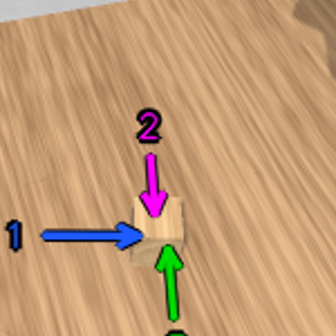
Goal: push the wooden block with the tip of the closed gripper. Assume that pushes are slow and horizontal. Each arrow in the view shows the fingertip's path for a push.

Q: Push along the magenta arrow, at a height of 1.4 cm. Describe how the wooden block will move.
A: It slides along with almost no turn.

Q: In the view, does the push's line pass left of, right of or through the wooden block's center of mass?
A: Through it
